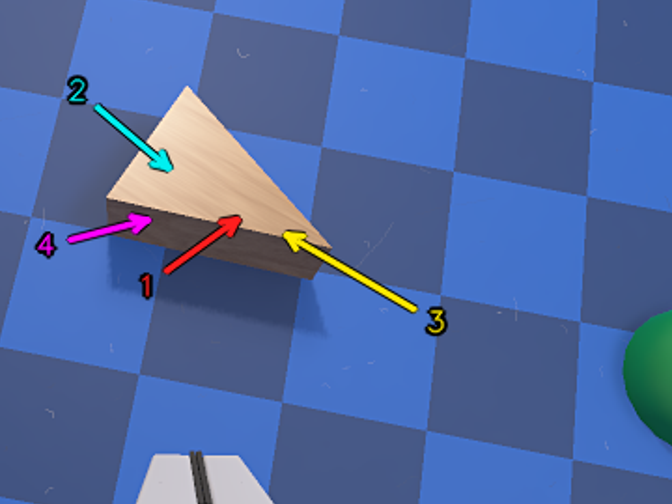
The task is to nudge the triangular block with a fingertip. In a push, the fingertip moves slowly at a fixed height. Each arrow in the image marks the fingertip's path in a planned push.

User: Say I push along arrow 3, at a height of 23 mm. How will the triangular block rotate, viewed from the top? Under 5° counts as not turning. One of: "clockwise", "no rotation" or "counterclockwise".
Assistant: no rotation
